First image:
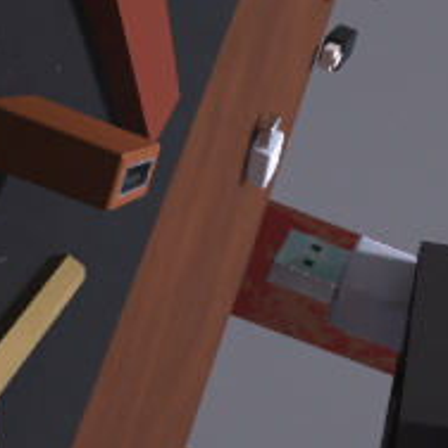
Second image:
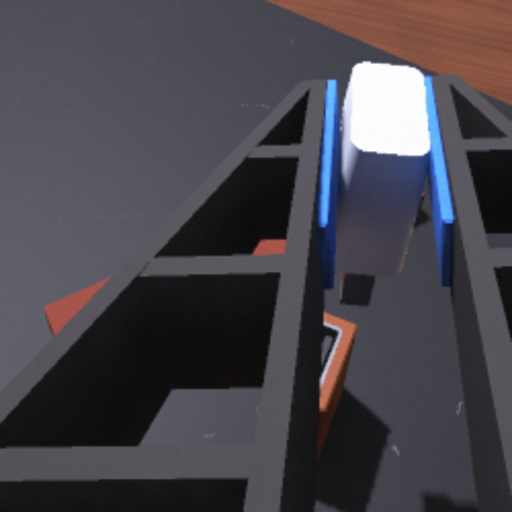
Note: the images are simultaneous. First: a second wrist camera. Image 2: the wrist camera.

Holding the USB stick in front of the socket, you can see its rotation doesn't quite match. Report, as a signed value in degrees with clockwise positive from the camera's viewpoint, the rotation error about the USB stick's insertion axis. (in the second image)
-18.0 degrees
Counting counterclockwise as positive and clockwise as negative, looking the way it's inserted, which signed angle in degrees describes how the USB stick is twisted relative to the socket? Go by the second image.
18.0°
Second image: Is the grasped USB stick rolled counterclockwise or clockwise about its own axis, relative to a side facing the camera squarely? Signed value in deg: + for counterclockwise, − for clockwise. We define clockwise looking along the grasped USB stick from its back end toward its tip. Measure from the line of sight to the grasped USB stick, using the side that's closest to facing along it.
+9.2
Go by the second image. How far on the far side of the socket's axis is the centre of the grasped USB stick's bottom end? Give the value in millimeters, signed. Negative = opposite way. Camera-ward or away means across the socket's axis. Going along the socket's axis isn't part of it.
0
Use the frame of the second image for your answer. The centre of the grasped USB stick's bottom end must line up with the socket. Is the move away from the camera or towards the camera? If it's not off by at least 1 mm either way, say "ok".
ok
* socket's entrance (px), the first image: (136, 176)
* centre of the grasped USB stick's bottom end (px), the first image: (278, 253)
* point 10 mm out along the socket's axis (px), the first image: (190, 198)
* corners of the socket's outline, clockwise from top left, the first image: (126, 168), (152, 160), (144, 184), (118, 194)
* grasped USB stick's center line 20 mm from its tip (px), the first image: (383, 294)
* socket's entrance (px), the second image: (316, 355)
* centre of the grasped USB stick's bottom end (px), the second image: (354, 272)
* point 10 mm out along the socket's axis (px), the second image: (321, 325)
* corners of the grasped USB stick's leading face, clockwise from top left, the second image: (341, 239), (368, 242), (369, 307), (339, 304)
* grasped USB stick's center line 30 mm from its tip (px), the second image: (383, 136)
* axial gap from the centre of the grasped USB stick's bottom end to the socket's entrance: 28 mm
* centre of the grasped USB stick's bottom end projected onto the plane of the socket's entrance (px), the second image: (336, 361)
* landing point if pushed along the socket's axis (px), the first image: (130, 196)
